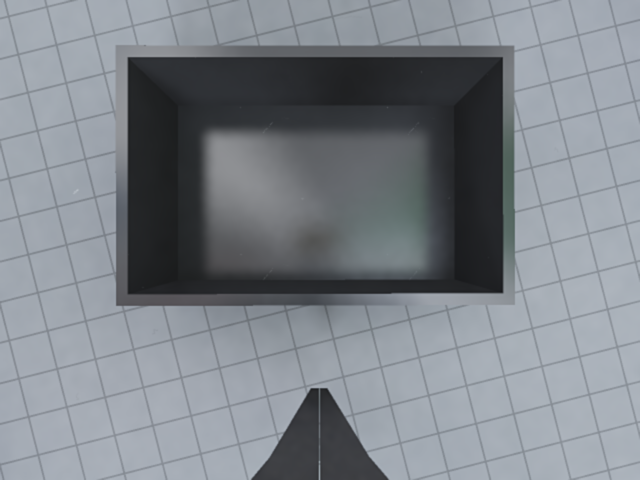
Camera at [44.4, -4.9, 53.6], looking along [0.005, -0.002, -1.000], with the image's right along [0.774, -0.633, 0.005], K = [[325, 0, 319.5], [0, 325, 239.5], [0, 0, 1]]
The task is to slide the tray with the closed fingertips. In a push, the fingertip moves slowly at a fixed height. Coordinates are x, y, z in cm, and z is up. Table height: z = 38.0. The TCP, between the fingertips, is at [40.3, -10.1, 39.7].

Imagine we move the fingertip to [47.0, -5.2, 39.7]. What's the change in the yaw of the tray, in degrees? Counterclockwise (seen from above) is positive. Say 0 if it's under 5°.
17
